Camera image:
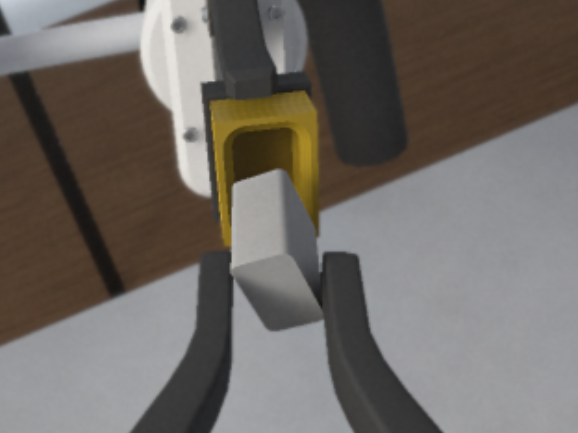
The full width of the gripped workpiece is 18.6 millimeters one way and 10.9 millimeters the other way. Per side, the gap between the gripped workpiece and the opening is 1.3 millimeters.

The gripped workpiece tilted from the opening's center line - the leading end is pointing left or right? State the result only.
Right
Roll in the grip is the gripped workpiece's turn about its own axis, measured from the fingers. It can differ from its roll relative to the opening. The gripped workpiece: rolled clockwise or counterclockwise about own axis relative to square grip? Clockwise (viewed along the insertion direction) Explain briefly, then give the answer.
Across its leading end, its midline runs from [248, 217] to [301, 201]
Square in the fingers, that would run from [246, 209] to [303, 209]
So it's rolled about 23° counterclockwise
Final answer: Counterclockwise
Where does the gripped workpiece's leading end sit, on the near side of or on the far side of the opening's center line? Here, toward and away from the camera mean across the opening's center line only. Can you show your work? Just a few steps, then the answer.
Leading end at [274, 209], opening at [268, 182]
Gap along the axis ≈ 7.9 mm
Pushed straight in, it lands at [269, 192]
Its miss has a component of 10.2 px to the far side
Scale that way ≈ 4.45 px/mm
Offset = 10.2 / 4.45 = 2.3 mm
Final answer: Far side
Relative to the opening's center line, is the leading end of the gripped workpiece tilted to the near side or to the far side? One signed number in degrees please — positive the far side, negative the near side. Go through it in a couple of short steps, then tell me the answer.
Leading end at [274, 209]
20 mm back along its center line: [278, 287]
If it were straight, that would be at [290, 262]
The difference has a component of 24.3 px to the far side
At about 4.98 px/mm, that's 24.3 / 4.98 = 4.9 mm
Its tail end leans asin(4.9 / 20) = 14° that way, so its leading end points to the near side
Final answer: -14
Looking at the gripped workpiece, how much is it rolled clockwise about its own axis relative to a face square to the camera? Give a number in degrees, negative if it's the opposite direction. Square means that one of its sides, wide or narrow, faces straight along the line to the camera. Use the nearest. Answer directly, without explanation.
-19
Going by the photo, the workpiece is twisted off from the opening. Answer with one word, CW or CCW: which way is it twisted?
CCW
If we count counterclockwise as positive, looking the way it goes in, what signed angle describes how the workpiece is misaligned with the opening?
20°
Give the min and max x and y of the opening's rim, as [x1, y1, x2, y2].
[231, 129, 303, 231]
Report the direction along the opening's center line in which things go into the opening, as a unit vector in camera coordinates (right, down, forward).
[0.02, -0.44, 0.90]
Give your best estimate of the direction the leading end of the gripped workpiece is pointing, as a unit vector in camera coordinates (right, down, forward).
[0.09, -0.68, 0.73]
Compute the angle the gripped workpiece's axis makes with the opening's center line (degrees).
17
